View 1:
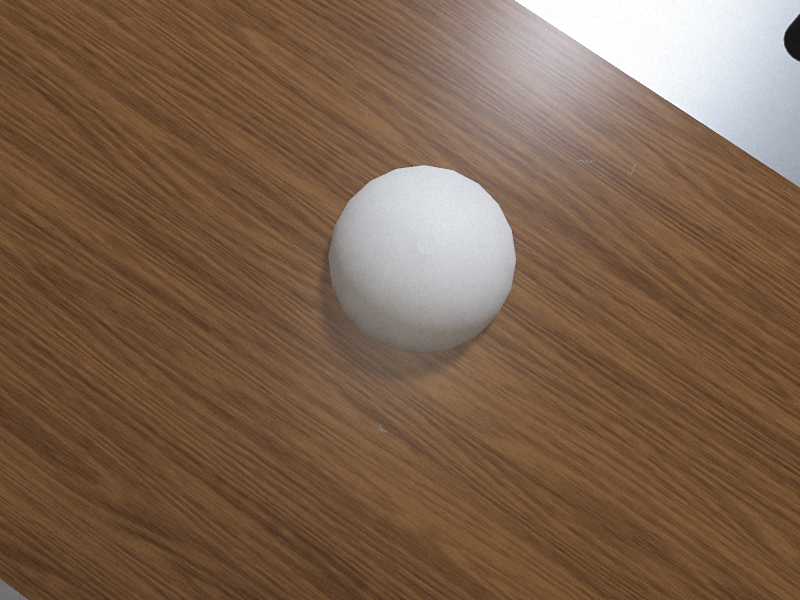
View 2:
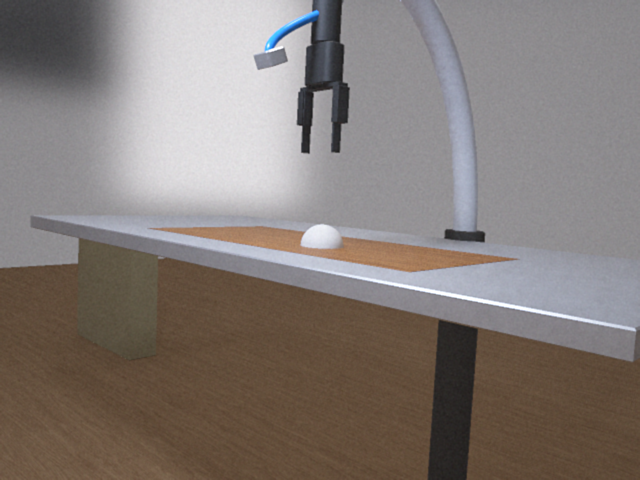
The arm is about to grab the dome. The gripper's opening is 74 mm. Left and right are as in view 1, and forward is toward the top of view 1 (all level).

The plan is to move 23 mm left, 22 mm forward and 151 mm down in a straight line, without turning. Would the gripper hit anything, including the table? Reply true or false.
true
